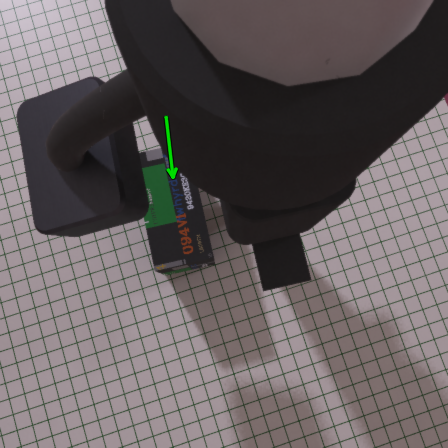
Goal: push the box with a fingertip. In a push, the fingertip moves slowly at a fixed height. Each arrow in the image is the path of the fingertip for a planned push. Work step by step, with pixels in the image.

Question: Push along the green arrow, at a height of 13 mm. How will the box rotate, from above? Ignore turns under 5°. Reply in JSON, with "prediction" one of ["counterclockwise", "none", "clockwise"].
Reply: Center of mass: [176, 213]
Path: [166, 117] to [173, 177]
The line of the push goes through the center of mass.
That leaves almost no lever to turn it.
Answer: {"prediction": "none"}
